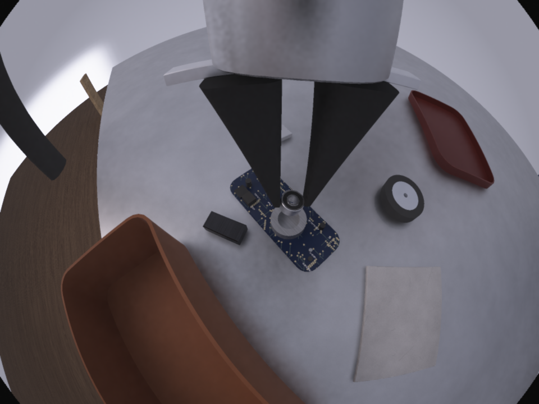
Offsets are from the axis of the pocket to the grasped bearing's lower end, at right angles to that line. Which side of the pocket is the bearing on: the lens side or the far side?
the far side

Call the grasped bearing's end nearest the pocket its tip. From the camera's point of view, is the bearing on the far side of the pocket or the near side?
The far side

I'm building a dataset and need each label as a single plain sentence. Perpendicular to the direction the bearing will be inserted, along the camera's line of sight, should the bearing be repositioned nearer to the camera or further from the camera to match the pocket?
It should be repositioned nearer to the camera.

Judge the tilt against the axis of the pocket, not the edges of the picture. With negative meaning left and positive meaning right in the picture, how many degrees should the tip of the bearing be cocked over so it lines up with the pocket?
10°

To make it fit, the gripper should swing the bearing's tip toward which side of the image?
Right
